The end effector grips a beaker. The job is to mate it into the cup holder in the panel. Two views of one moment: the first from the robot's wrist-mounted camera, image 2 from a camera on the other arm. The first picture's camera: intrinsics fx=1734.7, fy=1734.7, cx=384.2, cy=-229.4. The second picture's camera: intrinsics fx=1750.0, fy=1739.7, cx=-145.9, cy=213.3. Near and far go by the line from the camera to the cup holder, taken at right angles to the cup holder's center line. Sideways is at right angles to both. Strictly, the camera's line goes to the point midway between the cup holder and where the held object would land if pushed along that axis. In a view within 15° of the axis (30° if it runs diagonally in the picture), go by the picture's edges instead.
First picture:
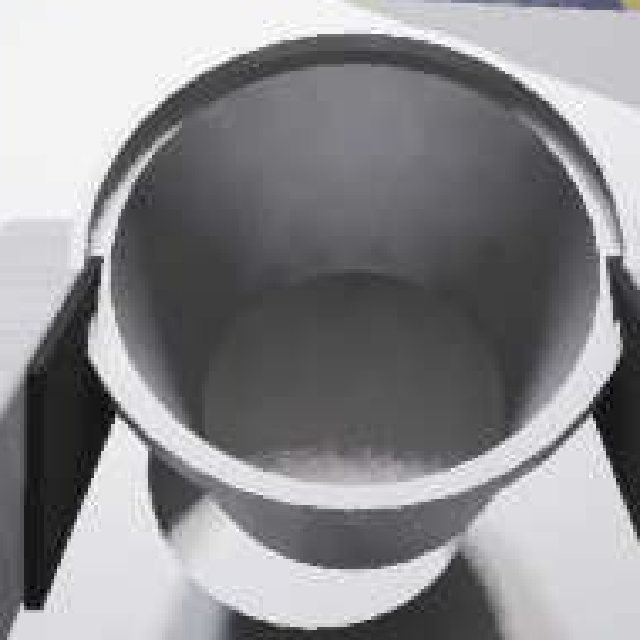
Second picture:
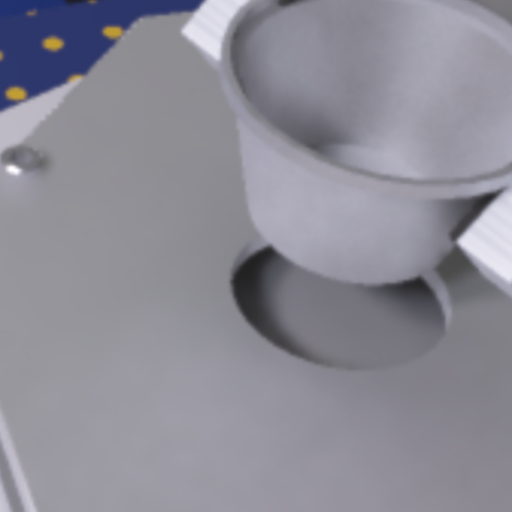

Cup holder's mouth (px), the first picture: (314, 458)
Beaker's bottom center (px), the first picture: (353, 408)
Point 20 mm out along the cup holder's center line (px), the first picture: (324, 320)
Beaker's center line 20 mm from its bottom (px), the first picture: (355, 256)
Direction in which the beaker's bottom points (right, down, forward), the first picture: [-0.02, 0.77, 0.64]
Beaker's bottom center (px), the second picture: (350, 211)
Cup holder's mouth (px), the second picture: (339, 292)
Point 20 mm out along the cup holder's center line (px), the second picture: (370, 172)
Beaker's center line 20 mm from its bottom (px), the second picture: (387, 87)
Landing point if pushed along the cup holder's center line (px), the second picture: (334, 274)
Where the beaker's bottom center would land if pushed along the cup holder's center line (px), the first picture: (346, 480)

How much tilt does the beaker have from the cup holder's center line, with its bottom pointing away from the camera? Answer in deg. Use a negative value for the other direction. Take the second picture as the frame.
1

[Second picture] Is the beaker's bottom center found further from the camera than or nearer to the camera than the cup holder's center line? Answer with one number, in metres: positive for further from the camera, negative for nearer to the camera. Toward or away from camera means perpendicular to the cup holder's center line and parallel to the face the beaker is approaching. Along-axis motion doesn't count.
0.0030

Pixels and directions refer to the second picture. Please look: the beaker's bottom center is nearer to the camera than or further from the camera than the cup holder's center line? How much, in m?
Further, 0.0030 m

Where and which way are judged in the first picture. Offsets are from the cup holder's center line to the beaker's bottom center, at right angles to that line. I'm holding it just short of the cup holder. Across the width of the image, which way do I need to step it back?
To the left.

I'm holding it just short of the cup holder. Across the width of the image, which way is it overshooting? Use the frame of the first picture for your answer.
To the right.
